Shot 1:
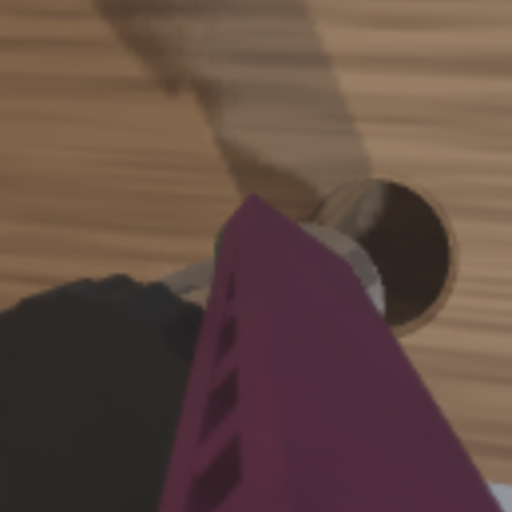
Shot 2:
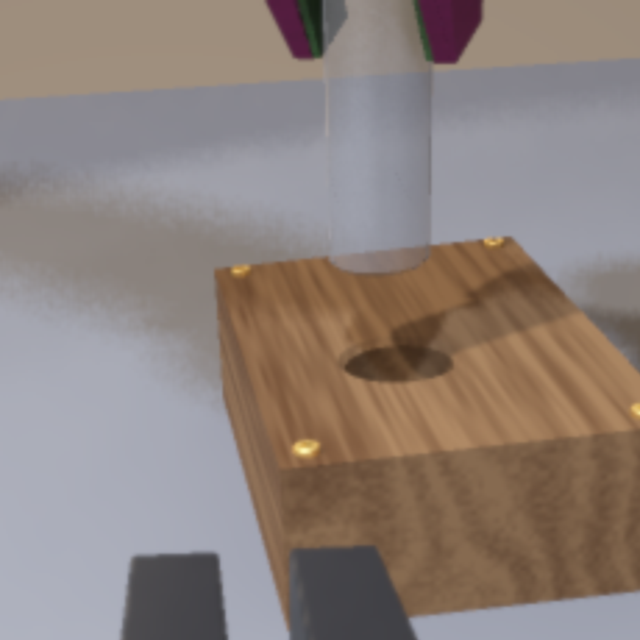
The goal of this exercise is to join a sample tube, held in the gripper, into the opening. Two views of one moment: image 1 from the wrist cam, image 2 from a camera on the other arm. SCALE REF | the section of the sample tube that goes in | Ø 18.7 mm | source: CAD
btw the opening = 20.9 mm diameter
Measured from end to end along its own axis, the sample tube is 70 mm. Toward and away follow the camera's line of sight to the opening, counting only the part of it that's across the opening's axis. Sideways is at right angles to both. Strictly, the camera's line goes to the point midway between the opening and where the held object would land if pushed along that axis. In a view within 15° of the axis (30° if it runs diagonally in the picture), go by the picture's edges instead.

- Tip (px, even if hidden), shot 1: [311, 298]
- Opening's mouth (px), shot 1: [371, 256]
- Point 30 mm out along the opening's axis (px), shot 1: [307, 287]
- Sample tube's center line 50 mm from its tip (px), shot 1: [166, 386]
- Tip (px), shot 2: [379, 260]
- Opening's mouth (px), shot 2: [399, 358]
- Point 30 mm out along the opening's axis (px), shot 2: [399, 202]
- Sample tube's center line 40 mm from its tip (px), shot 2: [378, 34]
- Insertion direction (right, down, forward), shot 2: [0.09, 0.83, 0.55]
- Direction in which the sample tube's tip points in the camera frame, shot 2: [0.09, 0.81, 0.57]
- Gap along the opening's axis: 19 mm
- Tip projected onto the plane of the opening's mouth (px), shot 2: [380, 355]
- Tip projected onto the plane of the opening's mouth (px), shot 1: [351, 277]
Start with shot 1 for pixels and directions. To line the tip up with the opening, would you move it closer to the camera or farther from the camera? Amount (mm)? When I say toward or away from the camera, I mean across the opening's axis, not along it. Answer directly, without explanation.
Closer, 4 mm
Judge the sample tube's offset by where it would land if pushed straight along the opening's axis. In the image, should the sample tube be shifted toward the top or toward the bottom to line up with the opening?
Toward the top
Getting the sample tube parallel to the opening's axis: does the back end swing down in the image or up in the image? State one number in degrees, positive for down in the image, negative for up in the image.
-1
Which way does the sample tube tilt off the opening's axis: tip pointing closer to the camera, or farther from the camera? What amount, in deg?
Farther, 1°
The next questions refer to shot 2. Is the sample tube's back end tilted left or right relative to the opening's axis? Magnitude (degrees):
0°
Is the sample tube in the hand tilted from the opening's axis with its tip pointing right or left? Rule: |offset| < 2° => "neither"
neither
